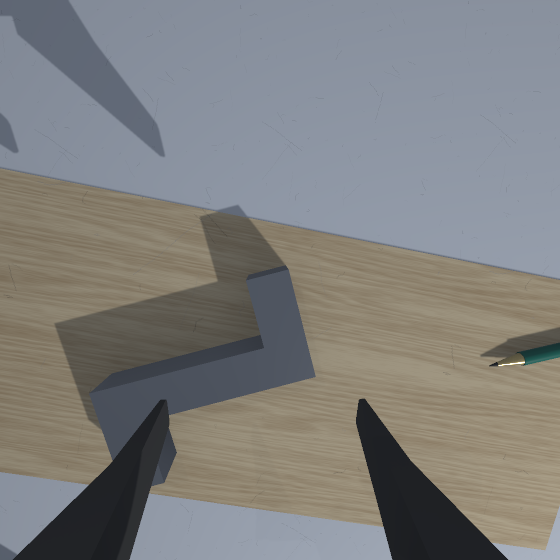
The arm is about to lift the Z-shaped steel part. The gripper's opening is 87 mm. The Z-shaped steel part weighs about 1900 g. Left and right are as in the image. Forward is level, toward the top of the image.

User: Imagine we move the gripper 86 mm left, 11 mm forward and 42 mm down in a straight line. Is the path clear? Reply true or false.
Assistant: true
